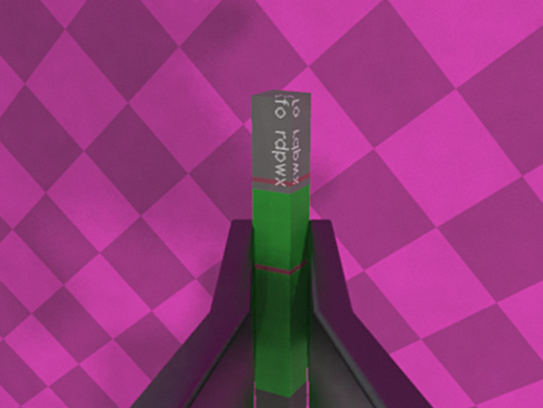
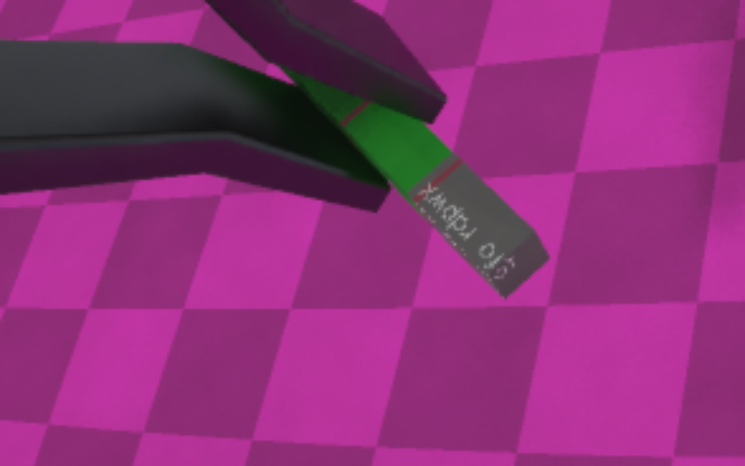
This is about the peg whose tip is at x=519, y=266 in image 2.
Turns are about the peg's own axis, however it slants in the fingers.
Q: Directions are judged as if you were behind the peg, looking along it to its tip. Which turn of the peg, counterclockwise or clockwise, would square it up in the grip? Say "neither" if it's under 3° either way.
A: Clockwise

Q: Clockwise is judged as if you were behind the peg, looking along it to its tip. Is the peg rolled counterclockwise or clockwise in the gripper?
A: Counterclockwise

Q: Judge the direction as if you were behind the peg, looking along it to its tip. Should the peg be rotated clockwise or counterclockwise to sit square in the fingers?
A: Clockwise
